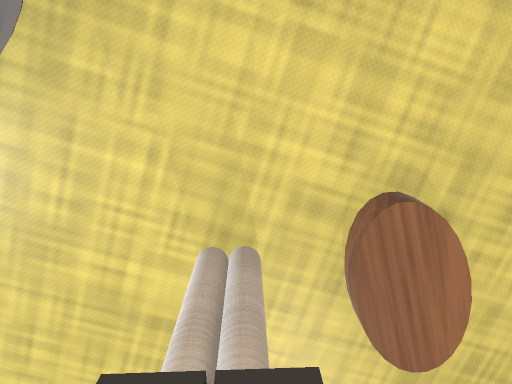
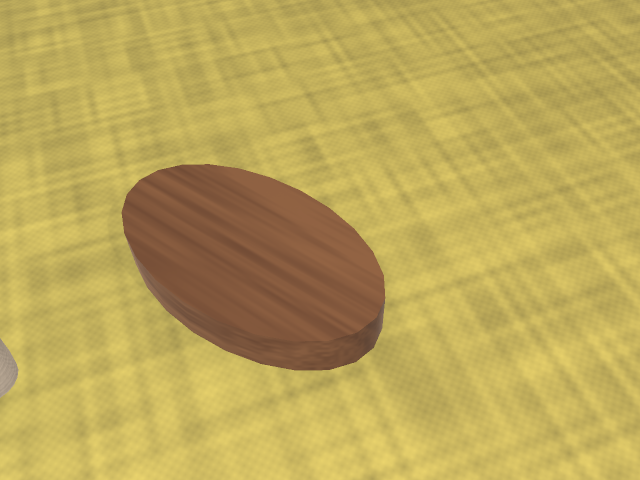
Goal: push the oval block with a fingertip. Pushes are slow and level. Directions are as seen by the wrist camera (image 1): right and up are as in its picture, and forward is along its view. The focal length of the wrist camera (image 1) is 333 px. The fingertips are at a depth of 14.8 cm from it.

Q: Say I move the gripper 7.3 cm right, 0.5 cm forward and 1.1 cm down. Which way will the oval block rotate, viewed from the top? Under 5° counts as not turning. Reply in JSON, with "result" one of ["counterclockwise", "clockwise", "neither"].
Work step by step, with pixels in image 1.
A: The push goes from [228, 264] to [388, 285].
In image 1, it goes mostly right.
The center of mass is at [405, 285].
The push's line passes through the center of mass.
Pushing right, through the center of mass, slides it with almost no turn.
Answer: {"result": "neither"}

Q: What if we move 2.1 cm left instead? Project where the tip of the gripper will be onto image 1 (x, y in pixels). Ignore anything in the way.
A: [182, 264]

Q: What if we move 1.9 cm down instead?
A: [228, 306]
